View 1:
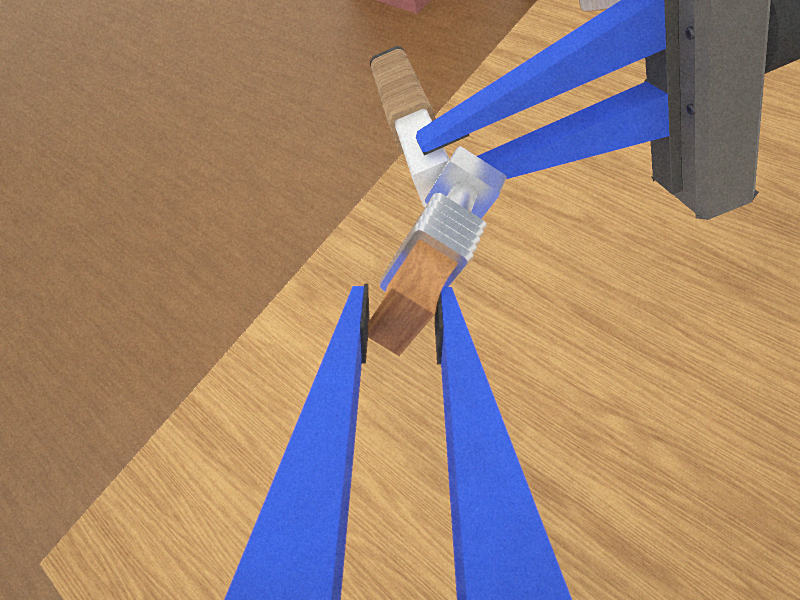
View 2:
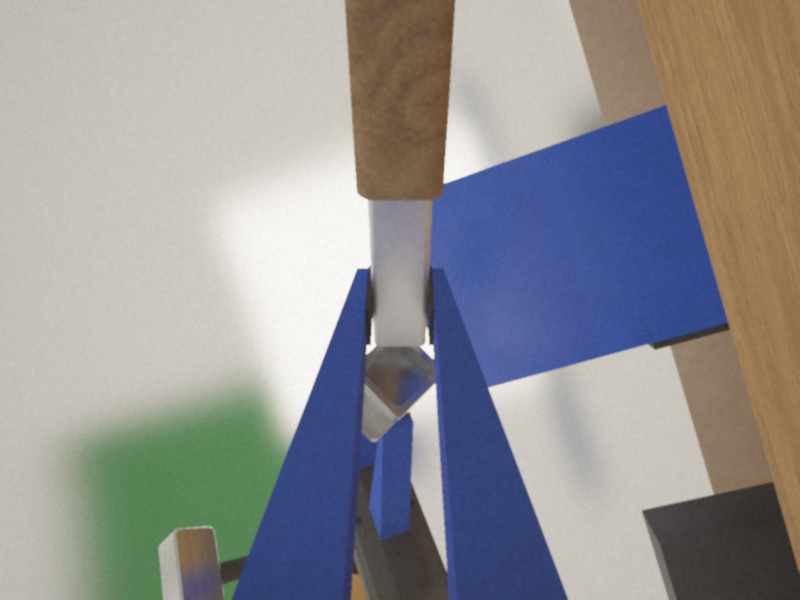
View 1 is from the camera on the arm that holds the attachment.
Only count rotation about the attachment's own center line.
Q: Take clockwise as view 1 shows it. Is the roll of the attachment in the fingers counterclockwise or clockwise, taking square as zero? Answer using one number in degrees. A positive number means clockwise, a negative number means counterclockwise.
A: 25
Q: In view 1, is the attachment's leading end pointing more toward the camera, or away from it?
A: away
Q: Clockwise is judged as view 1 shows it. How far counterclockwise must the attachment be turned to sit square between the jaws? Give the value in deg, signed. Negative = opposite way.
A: 25
